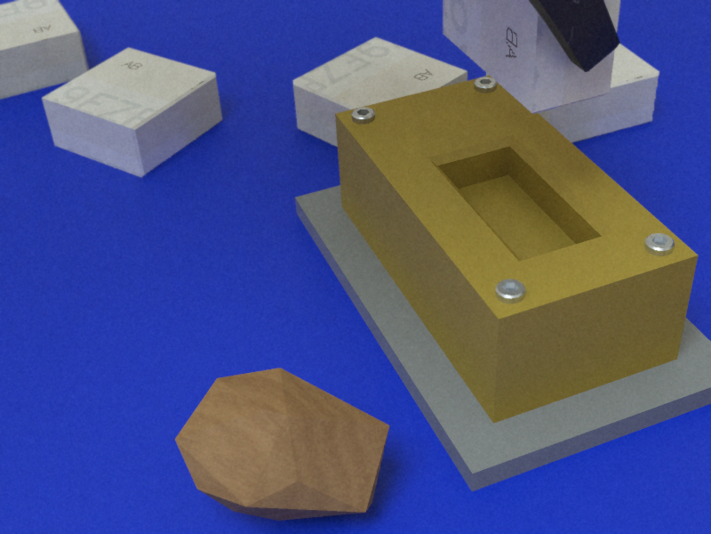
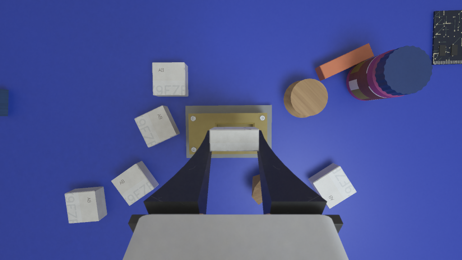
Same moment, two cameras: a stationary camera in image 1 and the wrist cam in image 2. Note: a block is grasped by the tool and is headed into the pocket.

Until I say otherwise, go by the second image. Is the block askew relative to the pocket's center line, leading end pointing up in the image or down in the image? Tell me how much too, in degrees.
0.0°
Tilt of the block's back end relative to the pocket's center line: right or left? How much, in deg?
Left, 0.1°
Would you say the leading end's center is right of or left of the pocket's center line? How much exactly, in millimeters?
Left, 0.5 mm
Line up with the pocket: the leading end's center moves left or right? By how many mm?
Right, 0.5 mm
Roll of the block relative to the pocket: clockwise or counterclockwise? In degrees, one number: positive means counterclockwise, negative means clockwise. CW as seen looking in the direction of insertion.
0.0
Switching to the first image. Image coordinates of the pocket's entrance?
[515, 192]
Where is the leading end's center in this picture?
[521, 64]
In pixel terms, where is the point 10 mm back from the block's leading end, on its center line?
[523, 18]
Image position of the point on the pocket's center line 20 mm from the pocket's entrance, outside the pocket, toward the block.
[520, 113]
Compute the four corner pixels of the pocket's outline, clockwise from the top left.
[437, 159], [509, 140], [603, 229], [522, 254]
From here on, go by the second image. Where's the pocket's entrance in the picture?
[234, 133]
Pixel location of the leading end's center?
[234, 135]
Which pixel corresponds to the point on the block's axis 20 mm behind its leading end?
[234, 137]
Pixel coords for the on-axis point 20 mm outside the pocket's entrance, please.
[234, 134]
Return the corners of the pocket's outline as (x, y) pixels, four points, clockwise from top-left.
[216, 124], [253, 124], [253, 141], [216, 141]
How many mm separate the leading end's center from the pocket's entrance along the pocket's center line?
31.0 mm
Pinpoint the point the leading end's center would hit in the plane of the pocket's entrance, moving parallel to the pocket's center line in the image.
[234, 133]
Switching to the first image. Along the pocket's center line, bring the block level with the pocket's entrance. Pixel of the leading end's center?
[514, 191]
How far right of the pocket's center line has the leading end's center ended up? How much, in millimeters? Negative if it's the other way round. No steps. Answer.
-0.3
